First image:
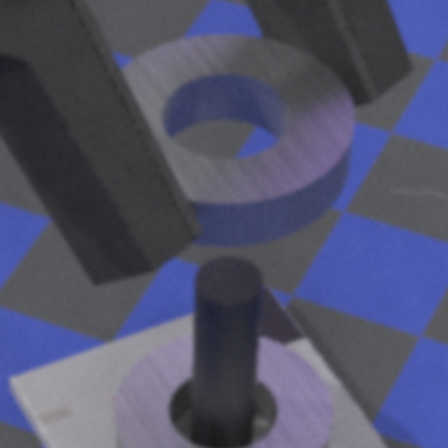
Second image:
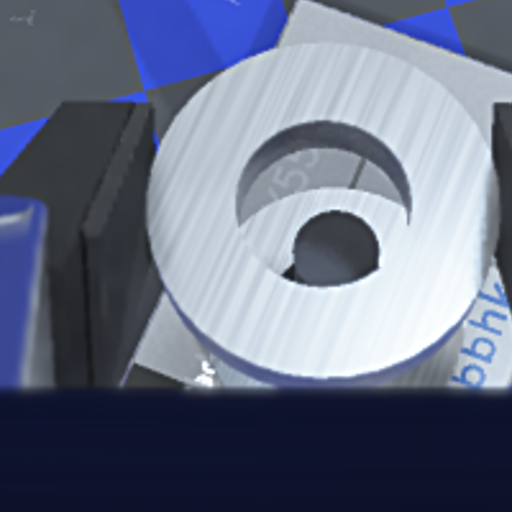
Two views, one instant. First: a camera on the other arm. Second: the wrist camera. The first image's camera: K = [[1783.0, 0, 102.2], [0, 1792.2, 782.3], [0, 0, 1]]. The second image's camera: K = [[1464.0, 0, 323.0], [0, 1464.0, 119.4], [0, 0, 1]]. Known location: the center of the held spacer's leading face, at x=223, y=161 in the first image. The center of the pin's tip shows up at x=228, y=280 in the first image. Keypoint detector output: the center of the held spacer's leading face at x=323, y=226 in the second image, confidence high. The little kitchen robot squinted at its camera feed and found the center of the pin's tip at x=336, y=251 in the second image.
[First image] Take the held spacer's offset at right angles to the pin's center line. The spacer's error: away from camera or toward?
Away from the camera.
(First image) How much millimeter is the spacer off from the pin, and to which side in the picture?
1.4 mm to the left
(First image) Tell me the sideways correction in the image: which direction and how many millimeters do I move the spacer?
Right, 1.4 mm
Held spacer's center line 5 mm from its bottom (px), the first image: x=225, y=130
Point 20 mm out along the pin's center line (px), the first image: x=234, y=163
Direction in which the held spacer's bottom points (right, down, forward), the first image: [0.03, 0.53, 0.85]
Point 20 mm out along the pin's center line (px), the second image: x=337, y=191
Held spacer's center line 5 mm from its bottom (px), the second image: x=323, y=209
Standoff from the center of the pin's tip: 17.9 mm
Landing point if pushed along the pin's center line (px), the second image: x=323, y=277
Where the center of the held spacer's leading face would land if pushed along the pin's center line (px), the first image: x=219, y=265
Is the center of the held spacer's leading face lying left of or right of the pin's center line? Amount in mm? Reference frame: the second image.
1.4 mm left
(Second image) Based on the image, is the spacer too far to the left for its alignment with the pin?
Yes
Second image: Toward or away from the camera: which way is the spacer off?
Toward the camera
